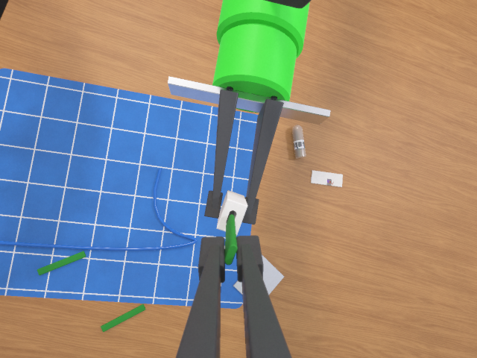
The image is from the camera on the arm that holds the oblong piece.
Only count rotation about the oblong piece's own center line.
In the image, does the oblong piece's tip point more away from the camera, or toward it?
away

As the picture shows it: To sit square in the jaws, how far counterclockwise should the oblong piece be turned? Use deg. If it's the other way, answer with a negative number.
+21

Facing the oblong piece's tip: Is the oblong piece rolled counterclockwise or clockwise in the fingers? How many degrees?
counterclockwise, 21°
